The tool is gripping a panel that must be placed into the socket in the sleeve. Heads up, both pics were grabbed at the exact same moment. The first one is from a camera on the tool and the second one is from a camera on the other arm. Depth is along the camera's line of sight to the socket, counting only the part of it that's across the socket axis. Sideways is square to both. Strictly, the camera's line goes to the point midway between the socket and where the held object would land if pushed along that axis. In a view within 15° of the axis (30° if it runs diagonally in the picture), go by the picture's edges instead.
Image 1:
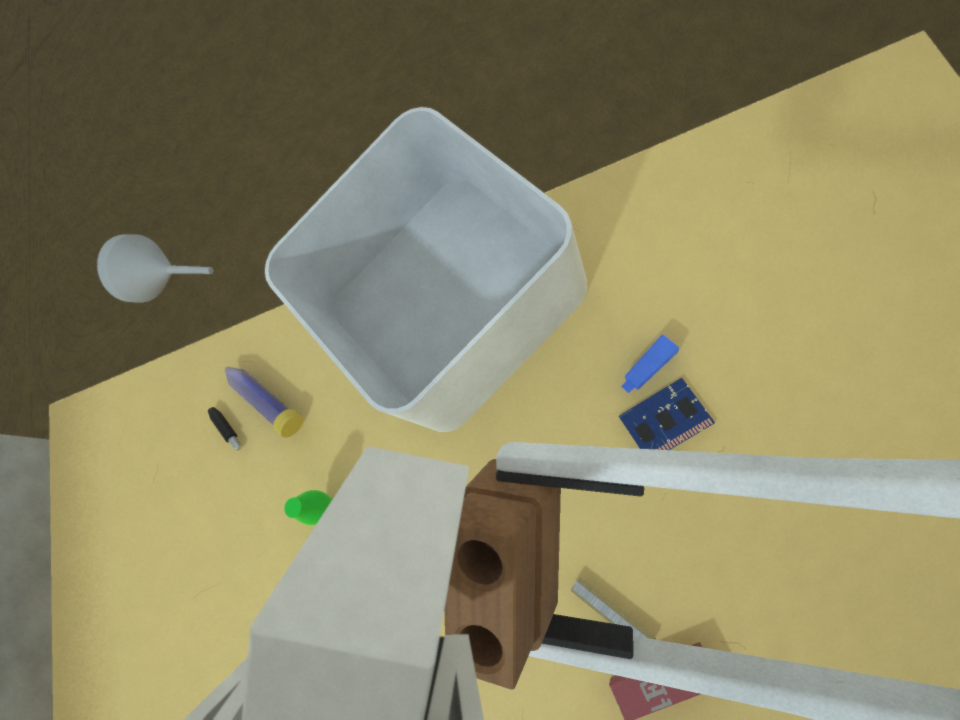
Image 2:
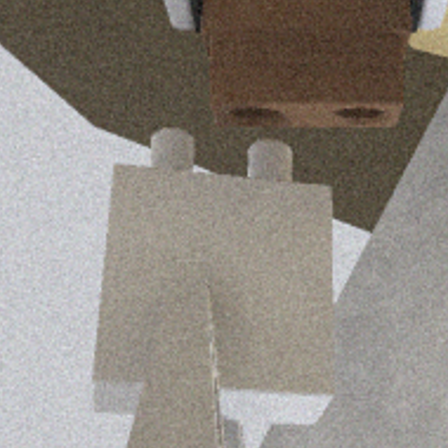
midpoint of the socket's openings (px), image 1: (478, 608)
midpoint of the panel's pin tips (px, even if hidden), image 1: (412, 523)
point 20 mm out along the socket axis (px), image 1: (430, 686)
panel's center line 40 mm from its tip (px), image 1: (355, 697)
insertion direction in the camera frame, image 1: [0.38, -0.23, 0.90]
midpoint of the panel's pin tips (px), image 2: (222, 143)
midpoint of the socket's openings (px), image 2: (306, 116)
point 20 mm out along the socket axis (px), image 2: (306, 223)
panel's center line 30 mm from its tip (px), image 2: (215, 281)
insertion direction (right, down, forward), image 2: [0.00, -0.99, 0.11]
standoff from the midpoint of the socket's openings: 1.9 mm
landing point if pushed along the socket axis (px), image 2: (222, 134)
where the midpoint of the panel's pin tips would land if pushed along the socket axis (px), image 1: (417, 519)
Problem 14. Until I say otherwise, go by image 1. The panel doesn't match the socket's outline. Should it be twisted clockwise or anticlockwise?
anticlockwise
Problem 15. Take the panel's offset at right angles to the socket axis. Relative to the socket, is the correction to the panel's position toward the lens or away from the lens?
Away from the lens
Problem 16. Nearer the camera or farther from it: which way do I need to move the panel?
Farther from it.
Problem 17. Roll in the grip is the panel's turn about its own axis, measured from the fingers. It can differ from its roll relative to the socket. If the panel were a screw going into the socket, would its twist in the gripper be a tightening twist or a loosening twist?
It would be a tightening twist of 16.1 degrees.
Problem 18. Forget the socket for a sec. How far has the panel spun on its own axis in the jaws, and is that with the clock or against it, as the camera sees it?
16.1 degrees with the clock
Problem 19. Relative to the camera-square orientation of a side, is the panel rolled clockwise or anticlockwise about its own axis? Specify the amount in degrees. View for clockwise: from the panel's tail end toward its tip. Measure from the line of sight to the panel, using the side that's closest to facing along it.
anticlockwise, 7.5 degrees
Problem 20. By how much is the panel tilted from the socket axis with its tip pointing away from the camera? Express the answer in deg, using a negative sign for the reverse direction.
10.8
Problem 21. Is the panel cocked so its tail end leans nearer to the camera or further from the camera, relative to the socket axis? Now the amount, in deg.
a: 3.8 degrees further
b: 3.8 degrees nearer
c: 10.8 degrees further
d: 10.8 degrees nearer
d
